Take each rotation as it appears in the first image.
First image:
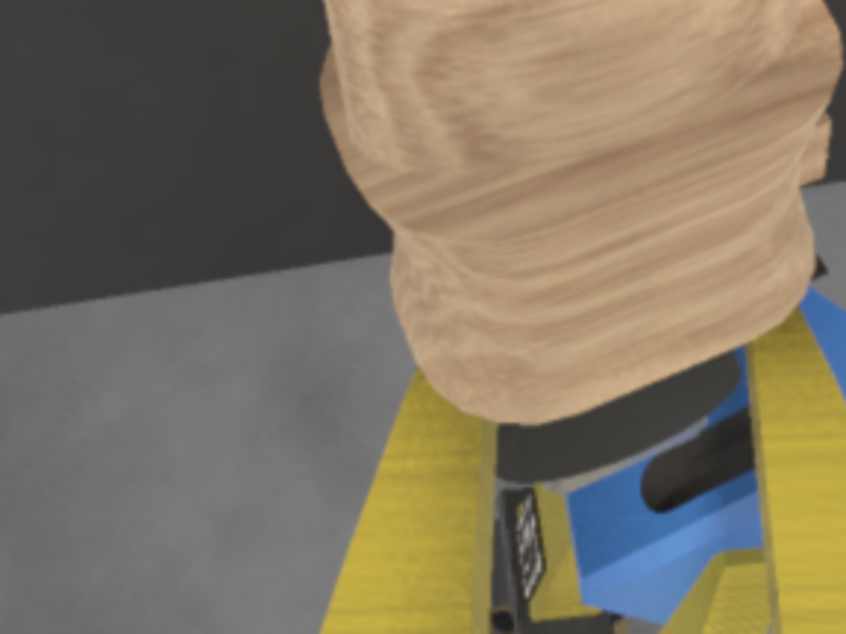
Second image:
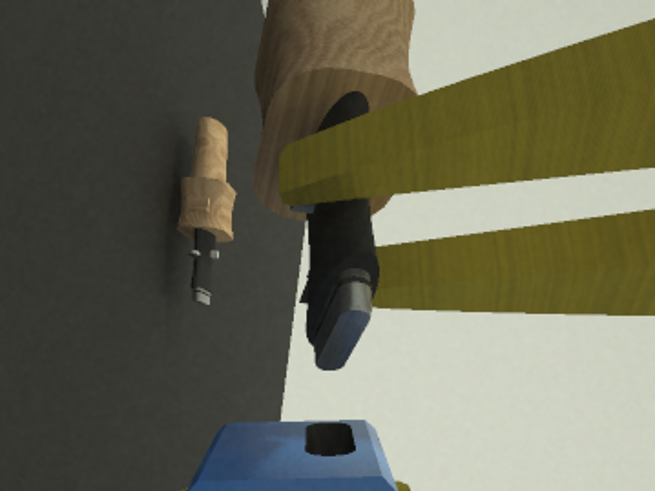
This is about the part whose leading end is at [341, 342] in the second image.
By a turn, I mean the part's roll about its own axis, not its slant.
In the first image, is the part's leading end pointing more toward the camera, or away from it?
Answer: Away
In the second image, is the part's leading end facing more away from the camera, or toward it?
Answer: Toward
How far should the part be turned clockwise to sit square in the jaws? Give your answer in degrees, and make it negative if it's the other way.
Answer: 23
